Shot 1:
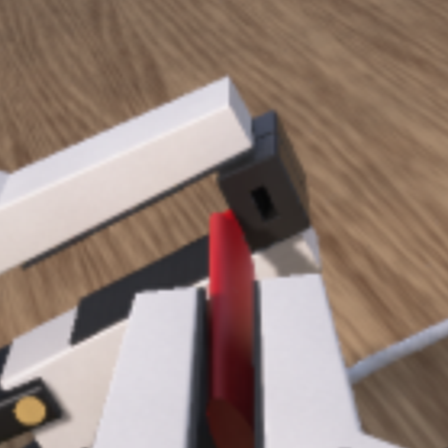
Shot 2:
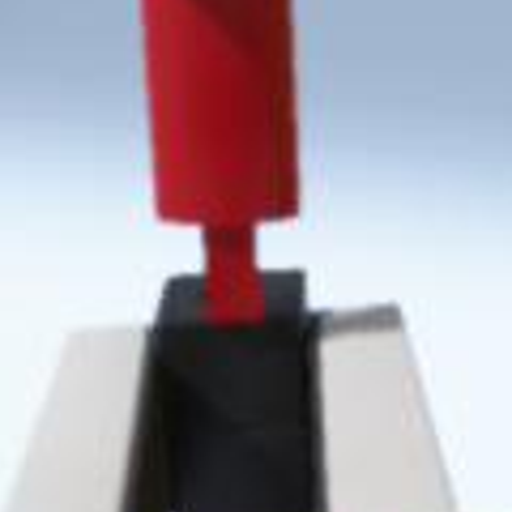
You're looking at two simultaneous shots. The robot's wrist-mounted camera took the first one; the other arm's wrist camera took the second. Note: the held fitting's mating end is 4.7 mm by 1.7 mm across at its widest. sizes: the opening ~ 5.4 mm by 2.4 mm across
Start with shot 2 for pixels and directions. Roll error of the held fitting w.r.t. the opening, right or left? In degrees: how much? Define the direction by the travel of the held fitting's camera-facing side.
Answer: right, 1°
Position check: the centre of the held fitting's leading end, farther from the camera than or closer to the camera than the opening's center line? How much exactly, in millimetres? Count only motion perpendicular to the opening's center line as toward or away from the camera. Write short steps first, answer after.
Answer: Shot 2: tip at [234, 316], opening at [231, 292]
Shot 1: tip at [232, 223], opening at [264, 204]
Let g be the gap along the axis, d the offset away from shot 2's camera, and s the offset to the right in shot 2
s ≈ 0.1 mm
In shot 2 it looks -2.1 mm out along the axis: 0.91 g + 0.41 d = -2.1
In shot 1 it looks -4.9 mm across the axis (right is positive): 0.87 d + 0.5 s = -4.9
Solving: g = 0.3 mm, d = -5.7 mm
Answer: closer, 5.7 mm
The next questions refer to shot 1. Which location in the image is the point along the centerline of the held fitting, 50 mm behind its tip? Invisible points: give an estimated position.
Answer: [236, 389]
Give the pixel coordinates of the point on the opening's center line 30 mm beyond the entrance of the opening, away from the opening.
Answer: [266, 285]
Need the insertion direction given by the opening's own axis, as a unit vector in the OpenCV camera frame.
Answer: [-0.09, -0.29, 0.95]
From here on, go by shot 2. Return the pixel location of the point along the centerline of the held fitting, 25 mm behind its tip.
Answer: [218, 44]
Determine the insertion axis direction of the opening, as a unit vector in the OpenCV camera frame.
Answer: [0.05, 0.95, 0.32]
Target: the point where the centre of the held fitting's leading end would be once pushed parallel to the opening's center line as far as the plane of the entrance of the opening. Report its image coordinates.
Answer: [234, 319]
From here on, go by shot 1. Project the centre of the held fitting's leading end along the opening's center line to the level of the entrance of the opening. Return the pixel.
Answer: [232, 223]
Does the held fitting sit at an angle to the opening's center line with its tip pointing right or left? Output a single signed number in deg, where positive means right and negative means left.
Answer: -1
